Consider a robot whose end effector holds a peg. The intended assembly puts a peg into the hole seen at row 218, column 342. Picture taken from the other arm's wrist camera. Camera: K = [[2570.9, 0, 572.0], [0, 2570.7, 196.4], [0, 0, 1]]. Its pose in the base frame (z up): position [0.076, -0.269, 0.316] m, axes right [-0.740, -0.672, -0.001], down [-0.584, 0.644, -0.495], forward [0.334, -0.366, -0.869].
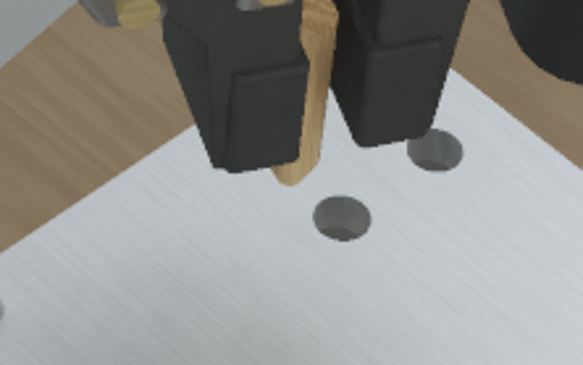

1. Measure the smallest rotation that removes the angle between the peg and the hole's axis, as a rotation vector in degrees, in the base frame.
[0, 0, 0]

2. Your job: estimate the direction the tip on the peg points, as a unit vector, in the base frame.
[0.00, 0.24, -0.97]

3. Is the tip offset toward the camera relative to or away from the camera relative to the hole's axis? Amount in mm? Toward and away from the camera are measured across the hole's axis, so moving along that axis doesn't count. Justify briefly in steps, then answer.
Tip at (289, 175), hole at (342, 218)
Gap along the axis ≈ 12.7 mm
Pushed straight in, it lands at (281, 239)
Its miss has a component of 28.4 px toward the camera
Scale that way ≈ 5.99 px/mm
Offset = 28.4 / 5.99 = 4.7 mm
Answer: 4.7 mm toward

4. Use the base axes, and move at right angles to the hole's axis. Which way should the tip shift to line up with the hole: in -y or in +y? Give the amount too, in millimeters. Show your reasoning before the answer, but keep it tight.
Move right ≈ 7.4 mm, along [-0.77, -0.62, -0.15]
Move away from the camera ≈ 4.7 mm, along [0.63, -0.75, -0.18]
y: 7.4 × -0.62 + 4.7 × -0.75 = -8.1 mm
Answer: 8.1 mm -y

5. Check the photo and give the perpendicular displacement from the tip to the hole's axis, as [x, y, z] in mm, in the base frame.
[-2.7, -8.1, -2.0]

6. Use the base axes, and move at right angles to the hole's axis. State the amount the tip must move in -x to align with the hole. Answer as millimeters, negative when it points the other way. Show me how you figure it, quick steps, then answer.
Move right ≈ 7.4 mm, along [-0.77, -0.62, -0.15]
Move away from the camera ≈ 4.7 mm, along [0.63, -0.75, -0.18]
x: 7.4 × -0.77 + 4.7 × 0.63 = -2.7 mm
Answer: 2.7

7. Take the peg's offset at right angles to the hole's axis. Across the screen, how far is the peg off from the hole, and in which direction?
7.4 mm to the left
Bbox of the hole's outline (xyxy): [312, 195, 371, 241]
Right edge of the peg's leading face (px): (302, 177)
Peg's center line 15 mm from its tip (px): (298, 96)
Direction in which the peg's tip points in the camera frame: [-0.16, 0.63, 0.76]
